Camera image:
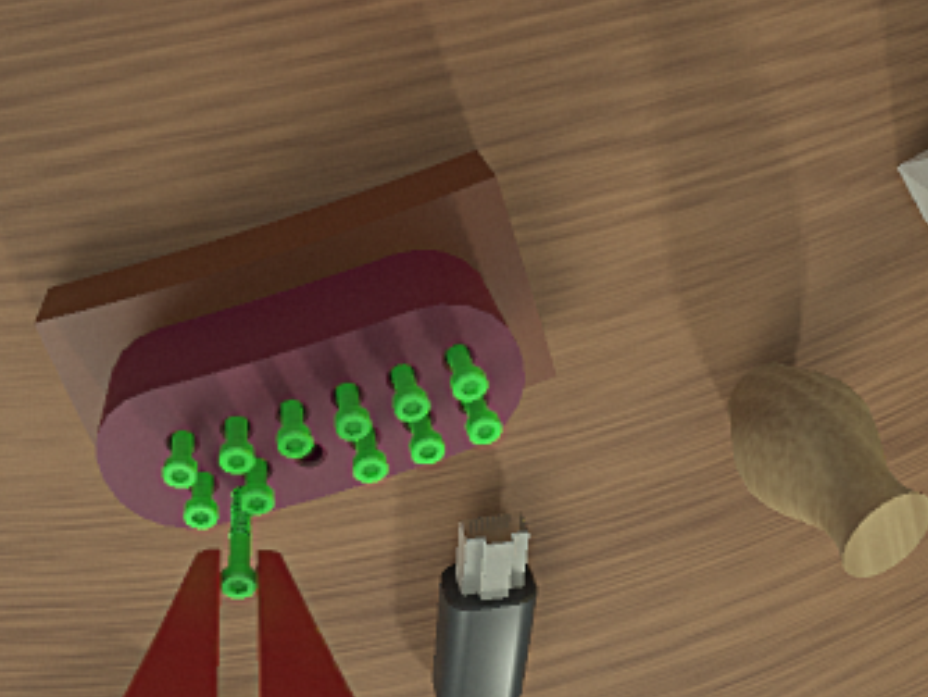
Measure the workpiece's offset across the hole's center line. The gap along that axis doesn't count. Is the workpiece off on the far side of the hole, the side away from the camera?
Yes

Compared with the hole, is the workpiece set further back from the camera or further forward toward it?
Further back

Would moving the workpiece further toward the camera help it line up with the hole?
Yes

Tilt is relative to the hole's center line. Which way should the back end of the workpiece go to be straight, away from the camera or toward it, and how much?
Away from the camera, 3 degrees.

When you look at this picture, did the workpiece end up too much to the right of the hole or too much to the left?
left

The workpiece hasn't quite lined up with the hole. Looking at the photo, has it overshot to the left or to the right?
It has overshot to the left.

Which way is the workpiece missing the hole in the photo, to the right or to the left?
It's missing it to the left.
